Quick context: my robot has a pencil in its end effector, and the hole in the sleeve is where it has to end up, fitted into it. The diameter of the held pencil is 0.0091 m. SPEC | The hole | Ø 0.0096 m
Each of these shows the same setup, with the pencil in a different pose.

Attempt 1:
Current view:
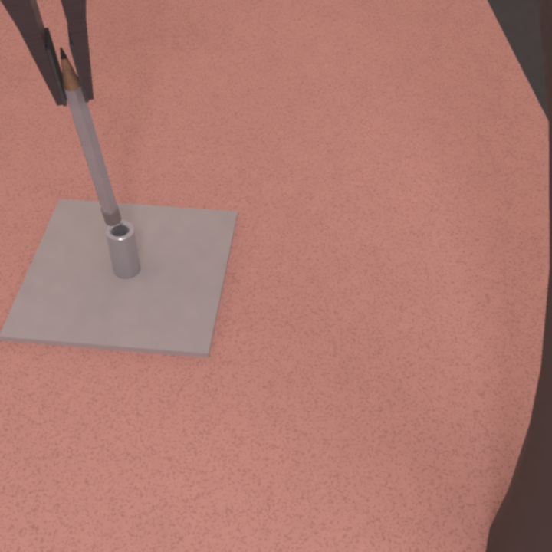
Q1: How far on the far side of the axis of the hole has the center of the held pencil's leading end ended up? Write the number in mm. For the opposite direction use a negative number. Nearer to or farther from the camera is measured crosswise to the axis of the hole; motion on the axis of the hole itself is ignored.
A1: -4.7

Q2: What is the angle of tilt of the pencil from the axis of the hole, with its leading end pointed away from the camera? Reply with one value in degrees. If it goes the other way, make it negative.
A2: 8.2
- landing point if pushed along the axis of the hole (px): (116, 236)

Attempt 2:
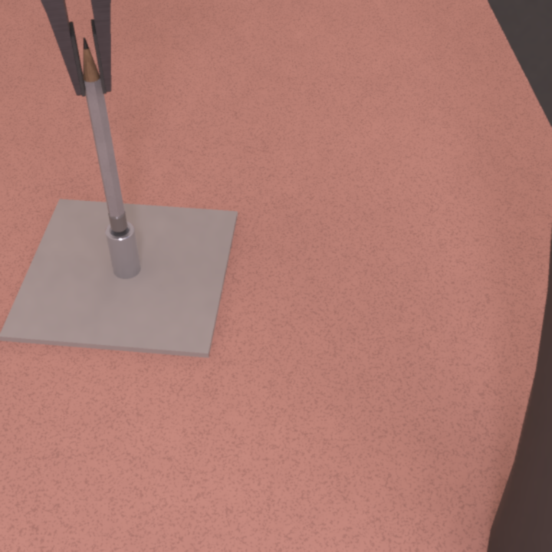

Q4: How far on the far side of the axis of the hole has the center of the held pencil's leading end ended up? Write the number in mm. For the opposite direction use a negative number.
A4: 0.0

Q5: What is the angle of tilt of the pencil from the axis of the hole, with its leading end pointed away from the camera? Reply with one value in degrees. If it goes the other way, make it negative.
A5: 0.0
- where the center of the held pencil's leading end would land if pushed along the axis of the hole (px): (119, 229)

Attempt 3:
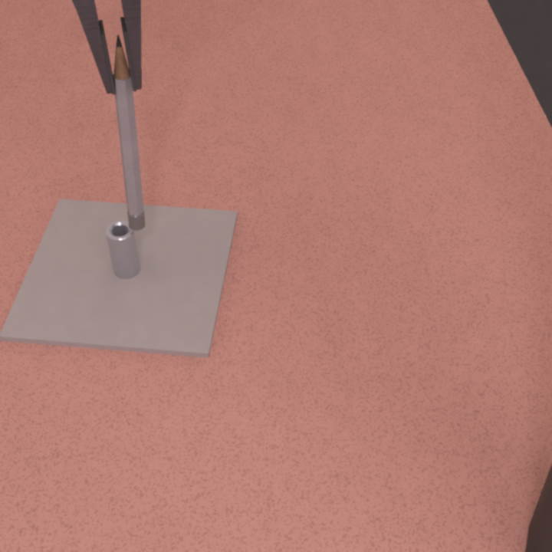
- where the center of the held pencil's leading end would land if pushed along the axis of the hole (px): (137, 229)

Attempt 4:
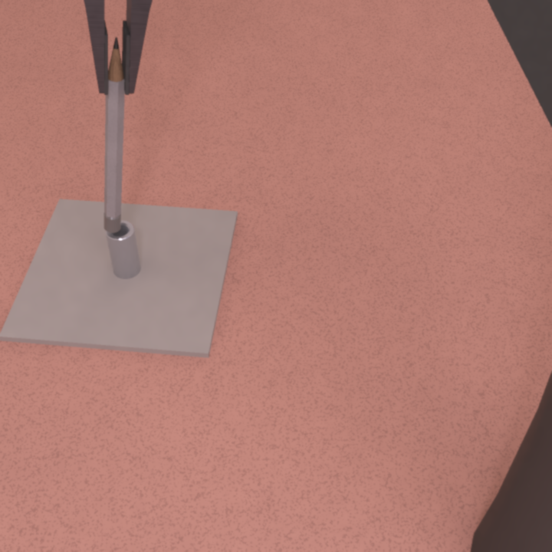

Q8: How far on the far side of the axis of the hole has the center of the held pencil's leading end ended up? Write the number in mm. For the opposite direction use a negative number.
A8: -0.8
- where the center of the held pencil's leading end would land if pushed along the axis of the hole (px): (112, 231)

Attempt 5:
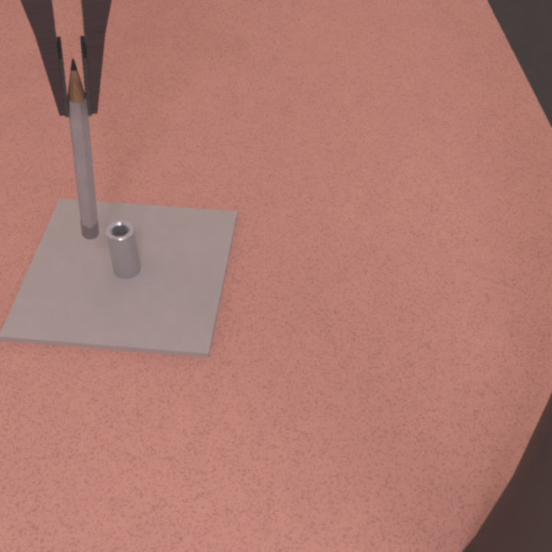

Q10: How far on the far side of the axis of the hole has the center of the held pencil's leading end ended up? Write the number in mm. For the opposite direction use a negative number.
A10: -11.6

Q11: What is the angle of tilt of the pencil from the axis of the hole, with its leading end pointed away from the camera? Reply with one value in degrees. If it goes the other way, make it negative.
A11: 9.3
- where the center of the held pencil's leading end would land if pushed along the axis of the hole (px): (93, 249)
